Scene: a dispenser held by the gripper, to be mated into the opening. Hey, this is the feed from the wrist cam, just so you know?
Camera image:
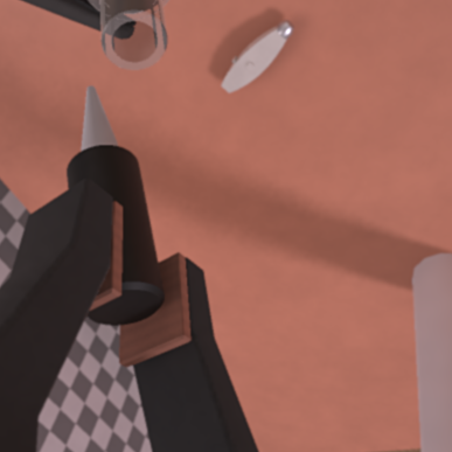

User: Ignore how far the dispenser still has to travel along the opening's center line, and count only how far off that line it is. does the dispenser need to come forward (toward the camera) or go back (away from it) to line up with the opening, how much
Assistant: forward, 5.6 mm
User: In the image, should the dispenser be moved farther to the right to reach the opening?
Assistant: Yes
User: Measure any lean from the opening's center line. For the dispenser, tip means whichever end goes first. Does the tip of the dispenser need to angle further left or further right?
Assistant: Further right
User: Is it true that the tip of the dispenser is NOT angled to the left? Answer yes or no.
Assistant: no
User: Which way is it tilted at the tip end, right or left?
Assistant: left
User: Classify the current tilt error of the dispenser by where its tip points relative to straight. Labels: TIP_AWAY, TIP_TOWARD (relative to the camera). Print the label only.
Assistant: TIP_TOWARD
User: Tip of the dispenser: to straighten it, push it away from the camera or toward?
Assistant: Away
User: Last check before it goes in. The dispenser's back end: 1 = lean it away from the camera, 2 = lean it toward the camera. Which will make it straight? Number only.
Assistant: 2
